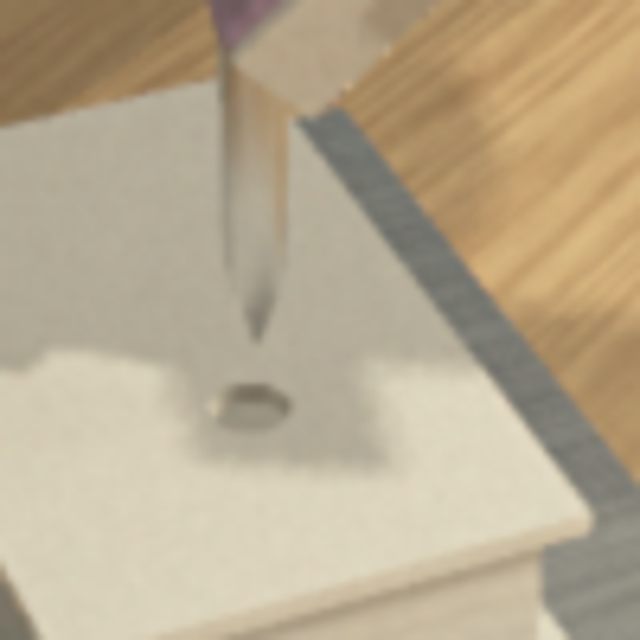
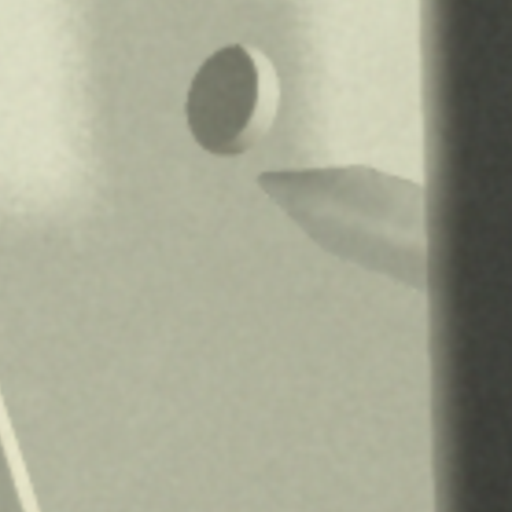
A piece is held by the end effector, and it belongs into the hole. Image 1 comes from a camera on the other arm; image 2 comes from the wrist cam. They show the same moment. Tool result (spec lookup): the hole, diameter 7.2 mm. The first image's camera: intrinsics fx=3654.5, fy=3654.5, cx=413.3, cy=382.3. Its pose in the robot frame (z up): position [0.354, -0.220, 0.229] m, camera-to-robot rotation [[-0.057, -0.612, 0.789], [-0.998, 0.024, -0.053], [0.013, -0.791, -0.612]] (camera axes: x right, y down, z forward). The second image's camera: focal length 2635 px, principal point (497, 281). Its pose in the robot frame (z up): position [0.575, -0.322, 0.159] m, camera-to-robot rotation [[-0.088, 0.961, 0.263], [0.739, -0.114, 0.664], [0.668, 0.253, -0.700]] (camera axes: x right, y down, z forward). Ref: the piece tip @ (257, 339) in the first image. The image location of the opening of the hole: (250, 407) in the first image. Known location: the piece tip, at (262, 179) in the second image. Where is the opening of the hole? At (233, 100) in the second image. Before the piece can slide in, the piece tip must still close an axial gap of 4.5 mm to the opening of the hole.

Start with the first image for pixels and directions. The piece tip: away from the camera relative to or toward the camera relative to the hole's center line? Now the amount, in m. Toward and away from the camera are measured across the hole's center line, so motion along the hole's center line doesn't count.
0.0040 m away

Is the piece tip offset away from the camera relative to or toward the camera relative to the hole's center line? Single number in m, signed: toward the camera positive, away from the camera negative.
-0.0040
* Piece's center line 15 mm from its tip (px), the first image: (255, 201)
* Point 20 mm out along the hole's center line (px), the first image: (246, 223)
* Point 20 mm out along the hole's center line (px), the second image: (440, 170)
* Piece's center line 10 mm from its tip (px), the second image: (364, 216)
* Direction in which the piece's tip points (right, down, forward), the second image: [-0.67, -0.25, 0.70]
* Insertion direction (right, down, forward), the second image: [-0.67, -0.25, 0.70]
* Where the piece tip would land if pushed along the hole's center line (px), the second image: (219, 163)
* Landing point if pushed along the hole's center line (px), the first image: (258, 380)
